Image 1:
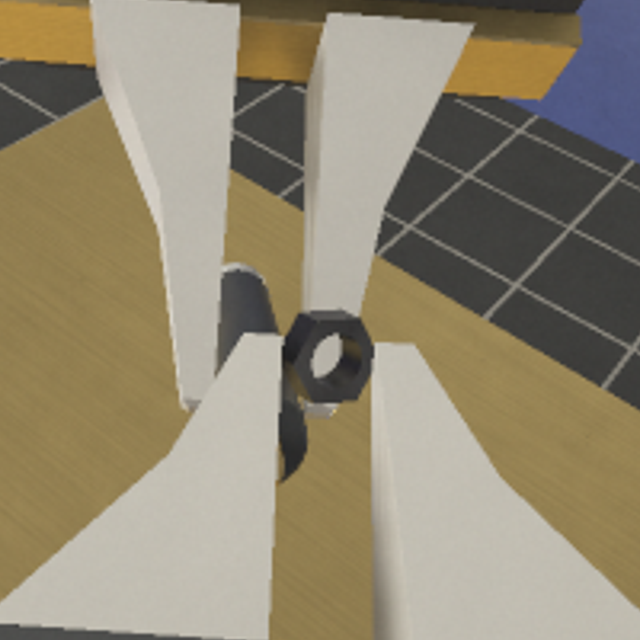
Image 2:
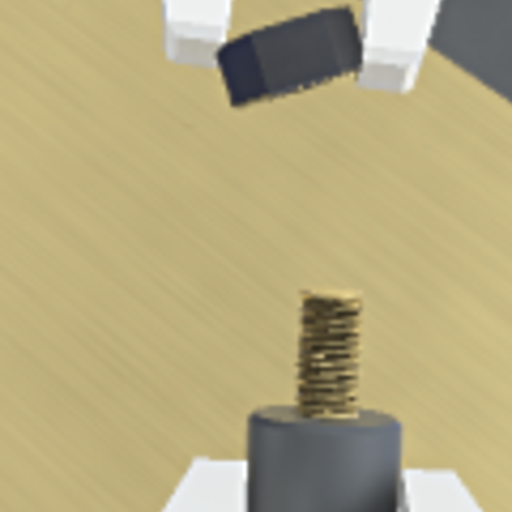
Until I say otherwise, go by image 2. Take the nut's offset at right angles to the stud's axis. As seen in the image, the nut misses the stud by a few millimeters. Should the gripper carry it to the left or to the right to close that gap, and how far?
To the right, 3 mm
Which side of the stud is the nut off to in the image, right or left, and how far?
Left, 3 mm
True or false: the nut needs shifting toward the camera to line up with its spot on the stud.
False
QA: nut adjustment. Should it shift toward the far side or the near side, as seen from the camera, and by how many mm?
Far side, 20 mm
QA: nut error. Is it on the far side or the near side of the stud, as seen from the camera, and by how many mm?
Near side, 20 mm
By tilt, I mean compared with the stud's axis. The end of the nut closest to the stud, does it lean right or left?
It leans right.
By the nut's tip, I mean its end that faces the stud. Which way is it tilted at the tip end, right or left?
right
